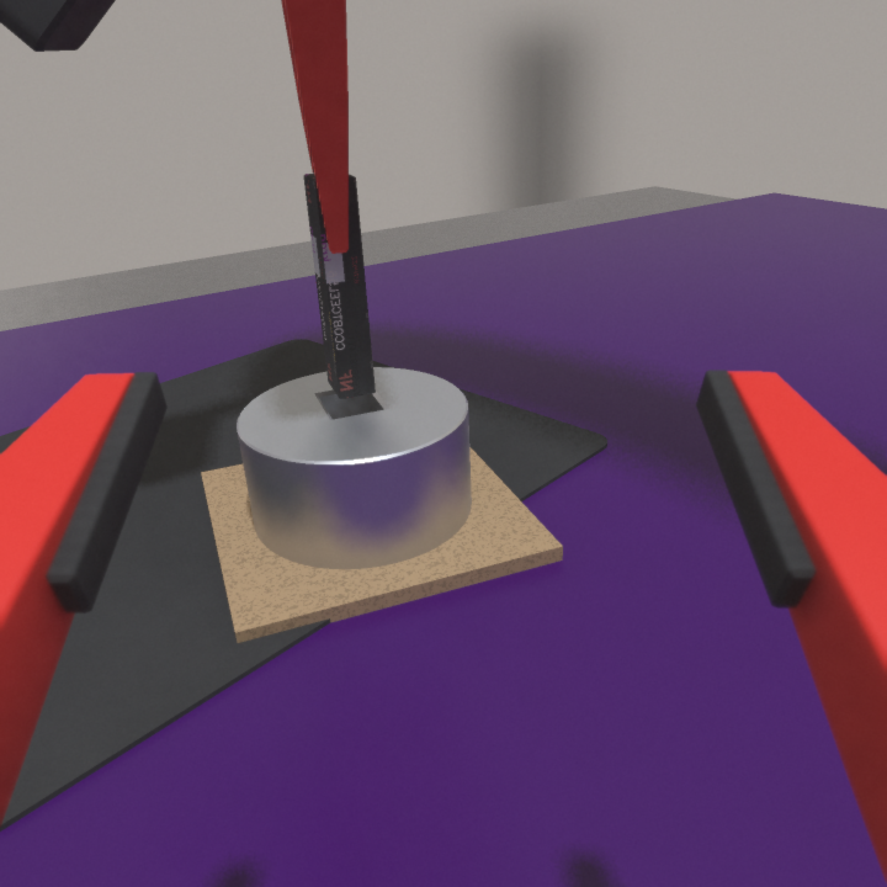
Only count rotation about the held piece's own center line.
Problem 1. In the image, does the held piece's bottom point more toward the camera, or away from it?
Away

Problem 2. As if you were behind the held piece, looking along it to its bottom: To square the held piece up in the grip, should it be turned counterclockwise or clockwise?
Clockwise

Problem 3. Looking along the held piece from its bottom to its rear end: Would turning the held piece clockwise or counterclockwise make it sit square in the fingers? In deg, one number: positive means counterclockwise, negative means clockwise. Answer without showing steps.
9.8
